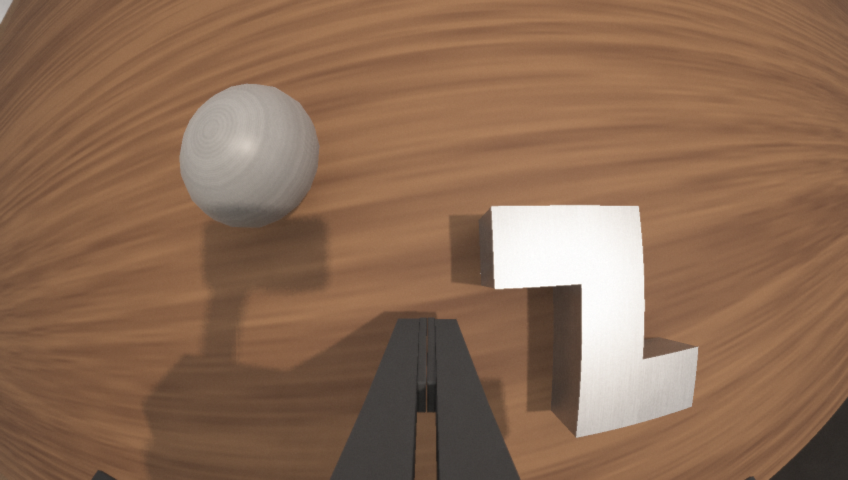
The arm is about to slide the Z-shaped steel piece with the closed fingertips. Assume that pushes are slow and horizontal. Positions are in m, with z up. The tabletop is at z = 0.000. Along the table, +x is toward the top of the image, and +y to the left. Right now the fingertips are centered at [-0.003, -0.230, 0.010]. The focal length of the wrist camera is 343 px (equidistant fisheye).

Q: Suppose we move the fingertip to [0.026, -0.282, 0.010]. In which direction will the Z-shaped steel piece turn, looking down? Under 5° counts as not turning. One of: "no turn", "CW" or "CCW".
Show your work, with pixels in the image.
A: The push goes from [427, 331] to [583, 240].
In the image, it goes mostly right.
The center of mass is at [596, 319].
The push's line passes above the center of mass.
Pushing right, above the center of mass, turns it clockwise.
Answer: CW
